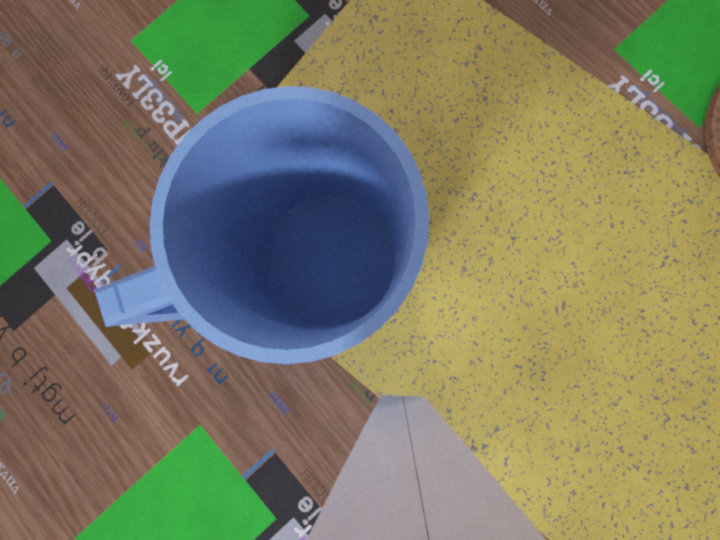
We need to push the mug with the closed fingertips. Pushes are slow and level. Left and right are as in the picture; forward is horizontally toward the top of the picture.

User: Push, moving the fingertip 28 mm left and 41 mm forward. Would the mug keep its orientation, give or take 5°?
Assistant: Yes.

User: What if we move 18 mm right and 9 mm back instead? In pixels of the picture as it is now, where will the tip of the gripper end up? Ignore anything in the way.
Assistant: [456, 436]

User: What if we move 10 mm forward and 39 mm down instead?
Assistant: [394, 357]
